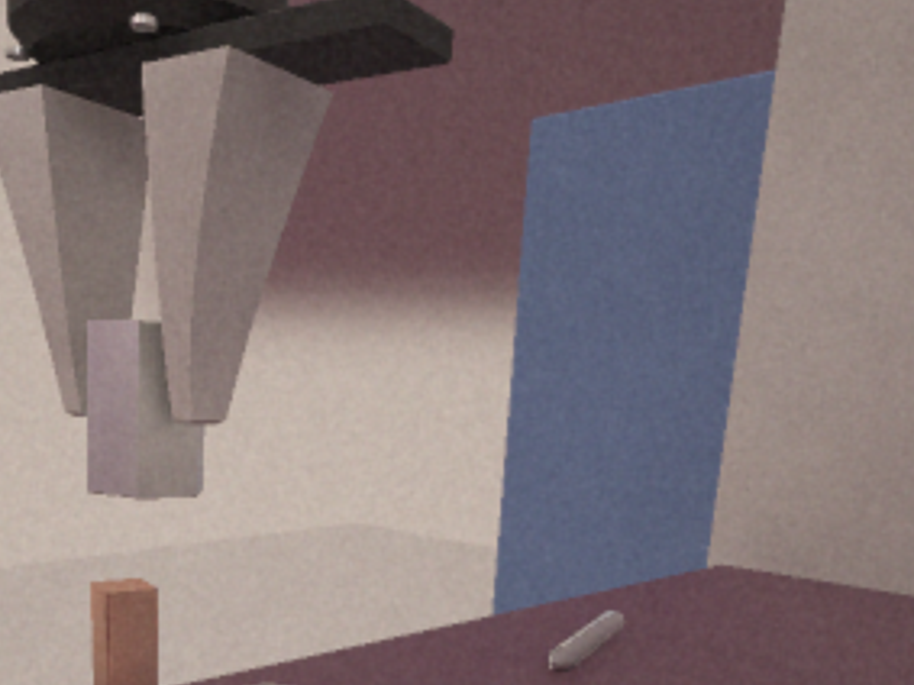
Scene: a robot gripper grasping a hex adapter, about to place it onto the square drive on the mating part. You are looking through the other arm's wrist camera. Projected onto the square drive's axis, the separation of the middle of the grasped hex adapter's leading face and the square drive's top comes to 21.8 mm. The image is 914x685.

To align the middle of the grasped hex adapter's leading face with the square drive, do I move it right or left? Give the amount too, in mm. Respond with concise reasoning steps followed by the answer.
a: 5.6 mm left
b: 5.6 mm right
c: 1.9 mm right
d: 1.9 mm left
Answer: Bottom at (146, 492), square drive at (123, 585)
Gap along the axis ≈ 21.8 mm
Pushed straight on, it lands at (147, 587)
Its miss has a component of 24.3 px right
Scale that way ≈ 4.32 px/mm
Offset = 24.3 / 4.32 = 5.6 mm
Final answer: a
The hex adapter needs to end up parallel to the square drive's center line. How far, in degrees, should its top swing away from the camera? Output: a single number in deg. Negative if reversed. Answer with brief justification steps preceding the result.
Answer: If it were straight, the hex adapter would be seen about 83° from end-on
It's seen about 84° from end-on
Its top leans 84 - 83 = 1° away from the camera, so its bottom points towards the camera
Final answer: -1
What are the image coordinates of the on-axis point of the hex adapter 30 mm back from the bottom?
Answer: (148, 353)
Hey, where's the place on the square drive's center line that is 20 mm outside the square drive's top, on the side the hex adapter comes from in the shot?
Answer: (121, 499)
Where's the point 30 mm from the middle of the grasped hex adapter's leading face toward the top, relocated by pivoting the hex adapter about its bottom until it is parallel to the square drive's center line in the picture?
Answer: (143, 353)
